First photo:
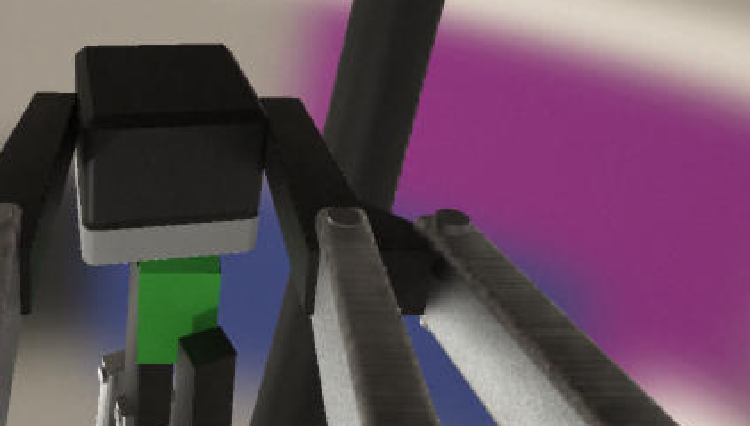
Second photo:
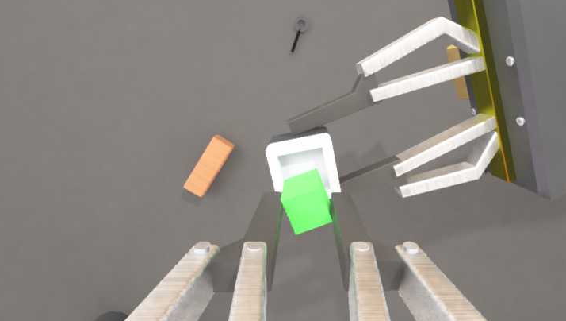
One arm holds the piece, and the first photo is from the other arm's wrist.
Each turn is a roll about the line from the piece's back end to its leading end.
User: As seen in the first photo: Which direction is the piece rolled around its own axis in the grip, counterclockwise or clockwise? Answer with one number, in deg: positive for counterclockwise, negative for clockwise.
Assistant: -22
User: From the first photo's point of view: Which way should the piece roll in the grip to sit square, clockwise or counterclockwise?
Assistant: Counterclockwise
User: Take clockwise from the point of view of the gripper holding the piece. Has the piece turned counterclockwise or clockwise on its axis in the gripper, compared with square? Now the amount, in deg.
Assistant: Counterclockwise, 22°
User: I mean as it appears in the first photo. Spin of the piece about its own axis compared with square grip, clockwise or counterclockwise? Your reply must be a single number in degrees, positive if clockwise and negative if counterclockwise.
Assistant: +22
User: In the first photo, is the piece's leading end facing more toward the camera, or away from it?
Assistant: Toward
